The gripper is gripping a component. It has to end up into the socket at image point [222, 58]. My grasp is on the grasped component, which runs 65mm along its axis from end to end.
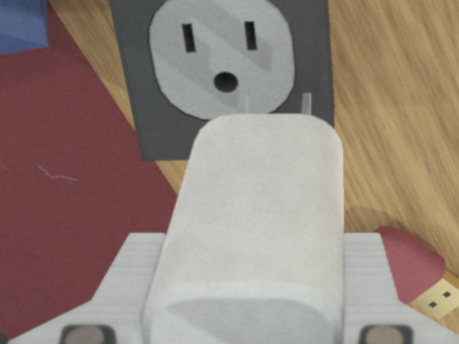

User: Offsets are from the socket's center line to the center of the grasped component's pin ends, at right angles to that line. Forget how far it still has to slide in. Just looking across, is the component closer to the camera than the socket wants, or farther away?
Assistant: farther away
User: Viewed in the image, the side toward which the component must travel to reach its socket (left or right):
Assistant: Left
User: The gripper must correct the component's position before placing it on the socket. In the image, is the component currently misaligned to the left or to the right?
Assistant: To the right
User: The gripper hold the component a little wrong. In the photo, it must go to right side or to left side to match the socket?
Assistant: Left side
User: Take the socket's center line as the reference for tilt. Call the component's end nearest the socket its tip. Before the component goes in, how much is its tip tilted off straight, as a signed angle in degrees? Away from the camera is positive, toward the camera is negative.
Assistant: +6°
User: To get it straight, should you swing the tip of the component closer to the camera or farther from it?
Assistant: closer
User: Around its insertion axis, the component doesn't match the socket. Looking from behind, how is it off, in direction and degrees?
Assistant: Clockwise by 3°
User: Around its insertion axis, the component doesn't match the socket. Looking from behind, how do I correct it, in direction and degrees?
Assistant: Counter-clockwise by 3°
